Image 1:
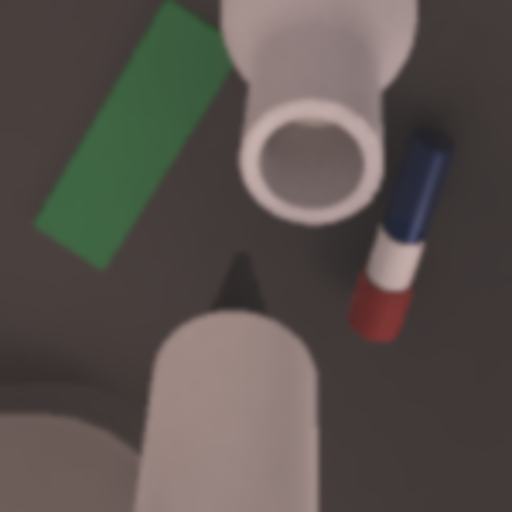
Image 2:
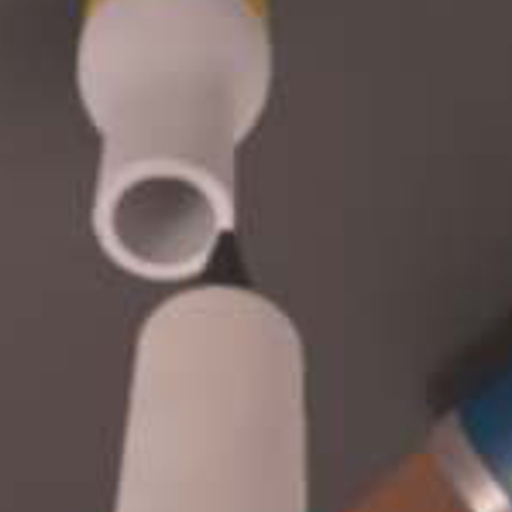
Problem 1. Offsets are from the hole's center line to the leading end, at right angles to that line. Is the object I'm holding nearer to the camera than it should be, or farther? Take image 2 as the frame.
It's nearer than it should be.

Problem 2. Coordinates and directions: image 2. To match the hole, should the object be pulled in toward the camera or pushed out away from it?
Pushed out

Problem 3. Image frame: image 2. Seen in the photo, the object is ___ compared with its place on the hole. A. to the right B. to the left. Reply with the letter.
A

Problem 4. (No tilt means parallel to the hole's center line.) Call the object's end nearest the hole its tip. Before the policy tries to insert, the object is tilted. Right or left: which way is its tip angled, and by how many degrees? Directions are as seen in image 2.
Right, 1.8 degrees
